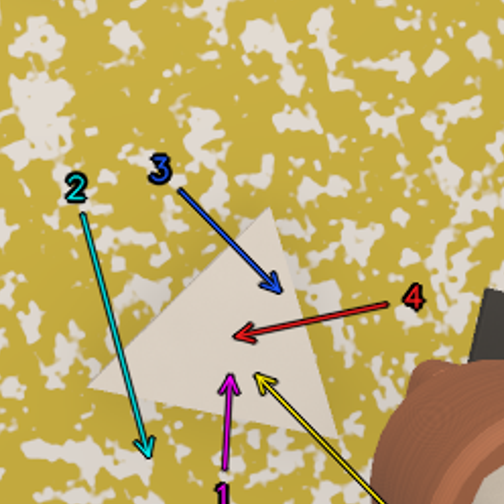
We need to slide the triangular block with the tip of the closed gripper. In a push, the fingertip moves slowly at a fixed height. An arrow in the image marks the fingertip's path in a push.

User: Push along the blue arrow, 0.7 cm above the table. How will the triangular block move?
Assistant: It slides, and turns clockwise by about 30° (seen from above).
